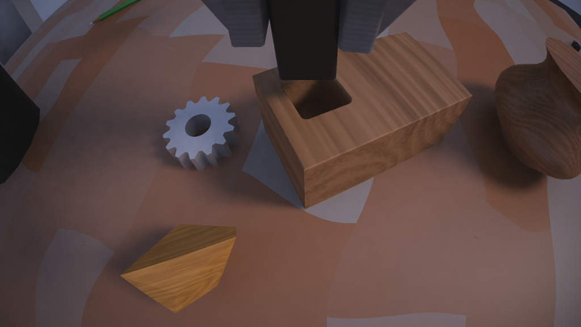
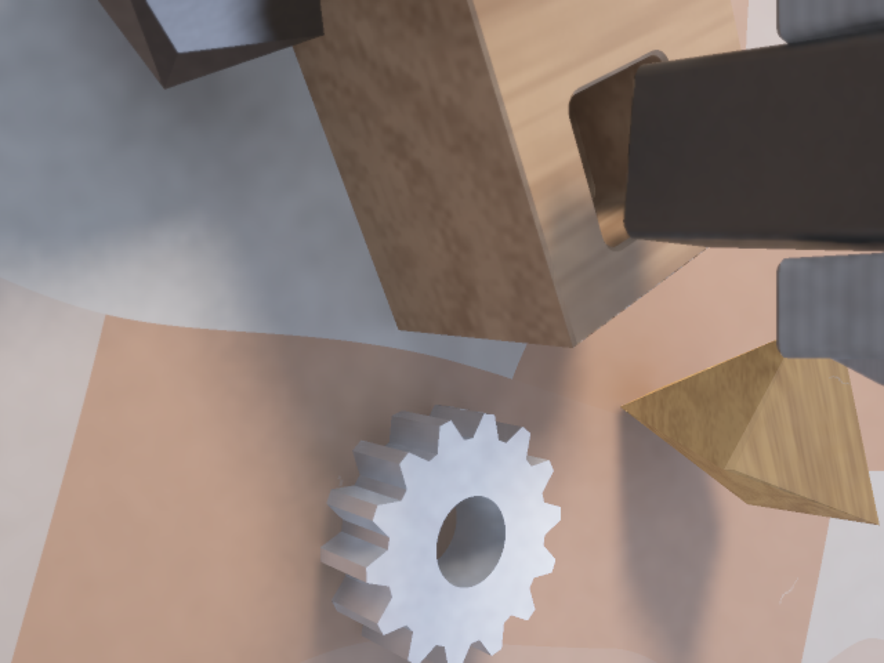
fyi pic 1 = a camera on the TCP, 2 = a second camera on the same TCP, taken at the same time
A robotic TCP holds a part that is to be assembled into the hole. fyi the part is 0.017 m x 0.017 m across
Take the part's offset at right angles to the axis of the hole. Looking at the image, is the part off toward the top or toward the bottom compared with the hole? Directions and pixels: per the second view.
It's off toward the bottom of the image.
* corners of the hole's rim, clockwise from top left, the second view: (567, 99), (663, 49), (698, 193), (610, 252)
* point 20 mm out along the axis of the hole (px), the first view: (316, 42)
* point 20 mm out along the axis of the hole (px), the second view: (799, 132)
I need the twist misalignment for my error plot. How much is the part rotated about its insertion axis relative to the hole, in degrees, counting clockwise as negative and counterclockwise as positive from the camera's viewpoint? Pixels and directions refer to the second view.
-28°
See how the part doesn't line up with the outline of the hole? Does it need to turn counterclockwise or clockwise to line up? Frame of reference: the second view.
counterclockwise
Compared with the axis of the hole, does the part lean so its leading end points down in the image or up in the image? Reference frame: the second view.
up
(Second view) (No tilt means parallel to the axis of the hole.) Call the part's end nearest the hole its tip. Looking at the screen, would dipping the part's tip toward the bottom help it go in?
Yes
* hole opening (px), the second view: (637, 149)
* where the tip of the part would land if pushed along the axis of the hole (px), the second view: (610, 166)
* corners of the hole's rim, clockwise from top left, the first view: (280, 83), (326, 68), (352, 101), (303, 119)
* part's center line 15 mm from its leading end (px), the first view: (305, 24)
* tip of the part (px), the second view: (673, 161)
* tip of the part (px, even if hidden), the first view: (308, 62)
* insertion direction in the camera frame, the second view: [-0.65, -0.07, 0.76]
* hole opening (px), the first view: (315, 91)
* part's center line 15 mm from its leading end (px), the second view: (810, 153)
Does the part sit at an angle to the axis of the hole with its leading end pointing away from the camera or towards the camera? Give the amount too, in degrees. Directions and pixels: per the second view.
2 degrees towards
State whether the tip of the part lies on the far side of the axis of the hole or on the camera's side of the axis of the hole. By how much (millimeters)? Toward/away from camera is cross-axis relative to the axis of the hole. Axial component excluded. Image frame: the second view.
5.0 mm to the camera's side
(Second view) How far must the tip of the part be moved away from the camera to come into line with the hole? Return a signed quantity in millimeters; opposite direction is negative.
5.0
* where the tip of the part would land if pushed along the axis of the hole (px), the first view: (308, 82)
